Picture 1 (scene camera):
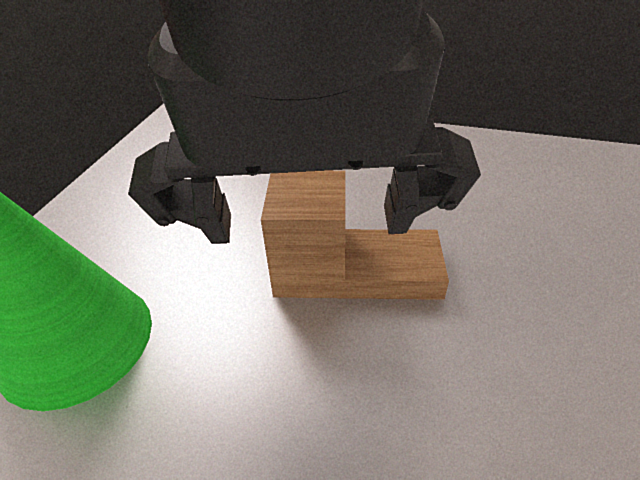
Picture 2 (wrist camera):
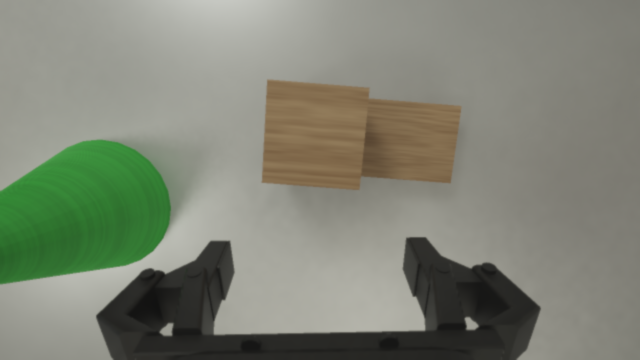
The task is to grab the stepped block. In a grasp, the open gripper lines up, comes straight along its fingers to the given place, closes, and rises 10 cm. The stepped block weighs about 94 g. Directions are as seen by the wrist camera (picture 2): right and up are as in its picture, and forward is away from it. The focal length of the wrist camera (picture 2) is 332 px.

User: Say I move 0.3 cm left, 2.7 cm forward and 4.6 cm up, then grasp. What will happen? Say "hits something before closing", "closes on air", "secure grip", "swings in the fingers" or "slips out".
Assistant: secure grip

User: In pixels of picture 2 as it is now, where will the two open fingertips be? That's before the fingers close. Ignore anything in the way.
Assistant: (240, 147) and (383, 145)

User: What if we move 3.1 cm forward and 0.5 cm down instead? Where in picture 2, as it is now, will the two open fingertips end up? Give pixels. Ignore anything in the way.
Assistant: (249, 251) and (388, 249)

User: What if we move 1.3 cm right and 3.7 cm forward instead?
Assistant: (277, 239) and (411, 237)

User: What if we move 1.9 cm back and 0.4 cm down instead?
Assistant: (217, 279) and (418, 276)

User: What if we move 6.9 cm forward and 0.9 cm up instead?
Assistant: (262, 215) and (375, 214)

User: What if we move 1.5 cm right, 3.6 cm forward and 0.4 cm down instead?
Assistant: (281, 248) and (415, 246)

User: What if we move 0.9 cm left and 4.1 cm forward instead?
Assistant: (236, 238) and (367, 236)
